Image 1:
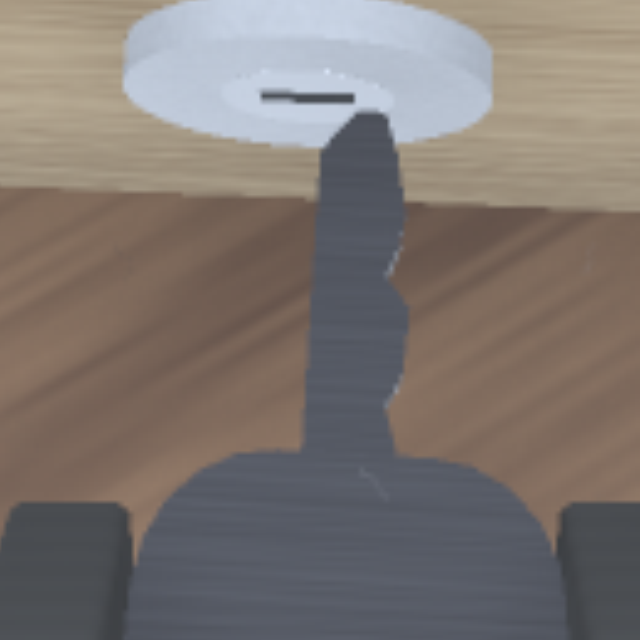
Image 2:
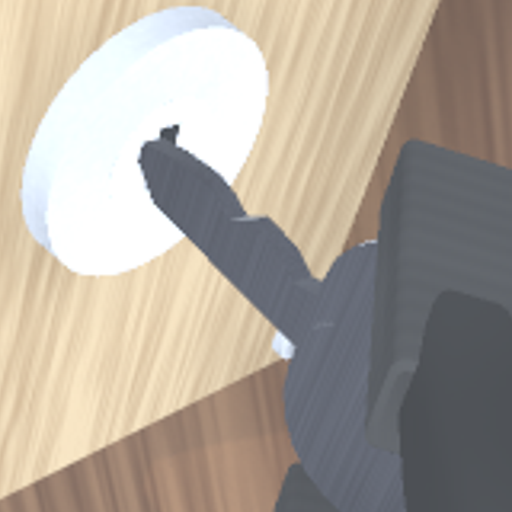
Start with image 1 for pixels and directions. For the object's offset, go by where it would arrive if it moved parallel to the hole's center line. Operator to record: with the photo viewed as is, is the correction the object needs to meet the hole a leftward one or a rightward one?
Leftward
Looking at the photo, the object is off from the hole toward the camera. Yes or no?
Yes
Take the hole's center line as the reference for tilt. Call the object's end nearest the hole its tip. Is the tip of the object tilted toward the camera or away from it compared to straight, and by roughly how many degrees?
Away from the camera, 6°
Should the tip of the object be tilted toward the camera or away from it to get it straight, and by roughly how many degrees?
Toward the camera, 6°
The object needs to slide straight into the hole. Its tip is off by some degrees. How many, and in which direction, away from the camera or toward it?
6 degrees, away from the camera.
